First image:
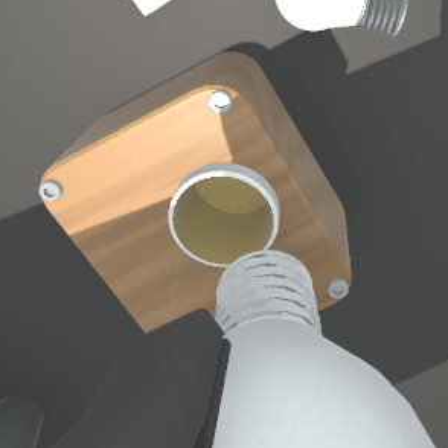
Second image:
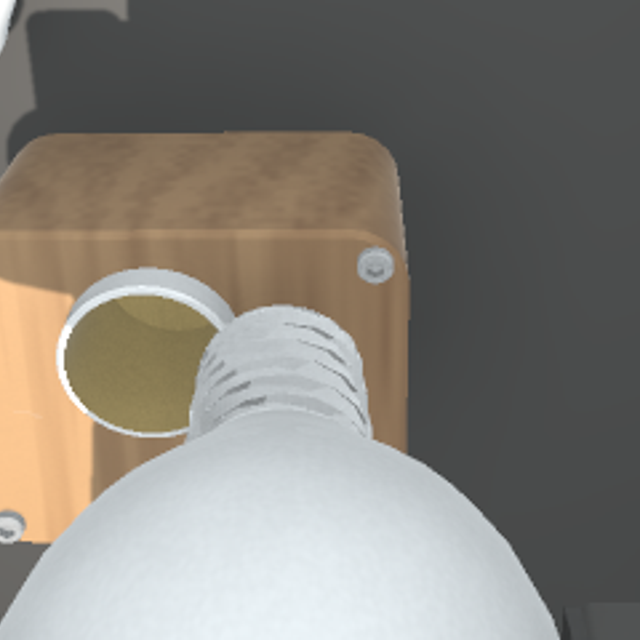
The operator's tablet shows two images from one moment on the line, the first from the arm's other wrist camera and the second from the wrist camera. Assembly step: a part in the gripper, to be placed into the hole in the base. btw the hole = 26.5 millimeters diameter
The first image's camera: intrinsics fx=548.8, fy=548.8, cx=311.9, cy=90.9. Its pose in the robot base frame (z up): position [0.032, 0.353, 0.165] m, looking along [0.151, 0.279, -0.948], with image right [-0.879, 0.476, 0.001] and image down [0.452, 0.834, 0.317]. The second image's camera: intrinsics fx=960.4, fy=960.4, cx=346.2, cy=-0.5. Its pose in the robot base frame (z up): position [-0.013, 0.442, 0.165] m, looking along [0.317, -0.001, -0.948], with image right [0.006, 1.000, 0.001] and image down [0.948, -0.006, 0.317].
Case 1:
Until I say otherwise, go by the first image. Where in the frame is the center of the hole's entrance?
(223, 221)

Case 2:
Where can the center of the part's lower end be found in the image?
(265, 288)

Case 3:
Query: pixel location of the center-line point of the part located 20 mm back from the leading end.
(268, 345)

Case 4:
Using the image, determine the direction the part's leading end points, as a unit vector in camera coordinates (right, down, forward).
[-0.12, -0.32, 0.94]

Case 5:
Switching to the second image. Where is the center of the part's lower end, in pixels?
(280, 376)

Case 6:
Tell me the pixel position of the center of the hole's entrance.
(147, 365)

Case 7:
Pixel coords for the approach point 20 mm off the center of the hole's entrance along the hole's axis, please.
(119, 464)

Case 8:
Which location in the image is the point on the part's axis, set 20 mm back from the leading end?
(279, 466)

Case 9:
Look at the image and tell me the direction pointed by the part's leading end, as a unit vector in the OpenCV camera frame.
[-0.06, -0.22, 0.97]

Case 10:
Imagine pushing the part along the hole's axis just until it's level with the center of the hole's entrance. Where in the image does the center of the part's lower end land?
(281, 361)

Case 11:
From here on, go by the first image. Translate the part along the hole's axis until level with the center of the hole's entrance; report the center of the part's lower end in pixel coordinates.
(266, 280)

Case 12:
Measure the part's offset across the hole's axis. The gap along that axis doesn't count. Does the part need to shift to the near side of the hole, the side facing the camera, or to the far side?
near

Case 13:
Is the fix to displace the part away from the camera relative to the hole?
No

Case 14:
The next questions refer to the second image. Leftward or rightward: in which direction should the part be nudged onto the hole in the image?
Leftward

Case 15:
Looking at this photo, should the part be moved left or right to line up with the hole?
It should be moved left.
